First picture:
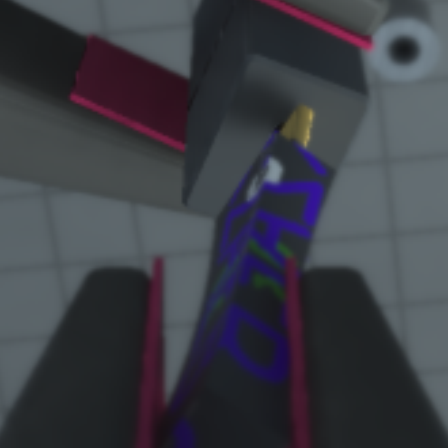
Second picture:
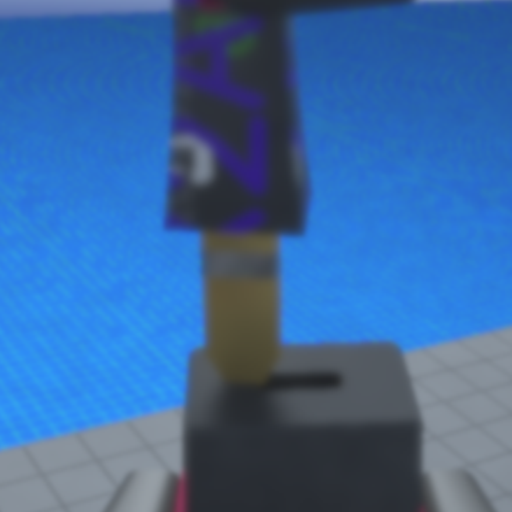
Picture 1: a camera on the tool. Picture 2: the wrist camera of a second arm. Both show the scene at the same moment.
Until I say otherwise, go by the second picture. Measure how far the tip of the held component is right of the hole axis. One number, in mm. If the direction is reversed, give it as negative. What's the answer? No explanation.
-3.3
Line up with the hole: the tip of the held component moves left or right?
right
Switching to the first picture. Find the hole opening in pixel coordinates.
(276, 155)
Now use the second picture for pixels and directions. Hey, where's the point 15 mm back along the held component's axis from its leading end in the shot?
(238, 153)
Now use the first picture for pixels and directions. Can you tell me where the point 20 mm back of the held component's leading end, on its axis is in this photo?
(257, 267)
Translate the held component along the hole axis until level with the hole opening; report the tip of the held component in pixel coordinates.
(294, 118)
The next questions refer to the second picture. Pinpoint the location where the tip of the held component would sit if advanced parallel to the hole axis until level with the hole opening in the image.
(244, 382)
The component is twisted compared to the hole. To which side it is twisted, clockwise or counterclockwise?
Clockwise
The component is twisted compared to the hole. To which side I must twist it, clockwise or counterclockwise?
Counterclockwise
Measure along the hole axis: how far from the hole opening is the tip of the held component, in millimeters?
0.2 mm
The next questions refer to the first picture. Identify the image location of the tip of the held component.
(294, 119)
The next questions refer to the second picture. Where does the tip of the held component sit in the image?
(244, 378)
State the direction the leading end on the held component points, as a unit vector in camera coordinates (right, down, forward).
[0.01, 0.94, 0.34]
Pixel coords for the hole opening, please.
(299, 380)
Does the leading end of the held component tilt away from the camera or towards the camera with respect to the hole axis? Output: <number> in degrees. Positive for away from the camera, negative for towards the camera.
10.0
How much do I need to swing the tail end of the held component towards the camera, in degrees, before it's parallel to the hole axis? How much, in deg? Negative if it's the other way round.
-10.0
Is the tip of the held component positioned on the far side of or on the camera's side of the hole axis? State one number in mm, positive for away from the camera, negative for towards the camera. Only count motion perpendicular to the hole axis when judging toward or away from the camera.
0.0
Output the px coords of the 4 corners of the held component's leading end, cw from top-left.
(224, 373), (266, 376), (264, 383), (222, 381)
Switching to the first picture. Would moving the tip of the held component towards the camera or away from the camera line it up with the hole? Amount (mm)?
2.9 mm away
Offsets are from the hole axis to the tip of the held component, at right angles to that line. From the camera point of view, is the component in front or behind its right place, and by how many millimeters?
In front, 2.9 mm
